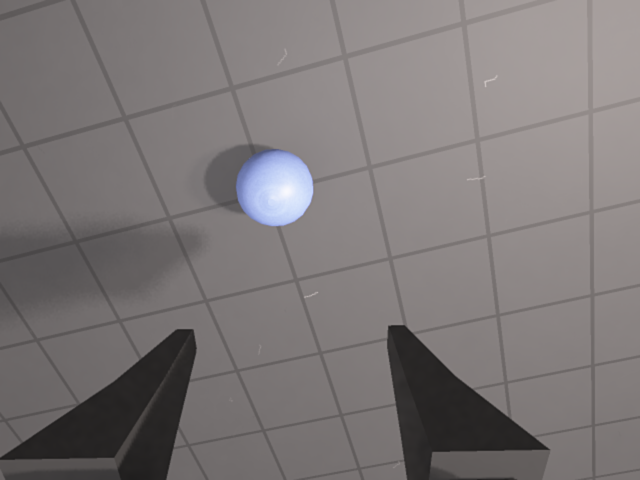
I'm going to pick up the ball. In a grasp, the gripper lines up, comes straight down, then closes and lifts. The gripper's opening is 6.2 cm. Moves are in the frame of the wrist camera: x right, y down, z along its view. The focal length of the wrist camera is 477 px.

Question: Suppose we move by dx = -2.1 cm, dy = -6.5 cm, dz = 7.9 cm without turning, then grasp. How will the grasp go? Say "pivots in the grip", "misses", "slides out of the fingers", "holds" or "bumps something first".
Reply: holds

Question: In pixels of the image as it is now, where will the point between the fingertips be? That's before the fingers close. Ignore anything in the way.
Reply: [258, 170]
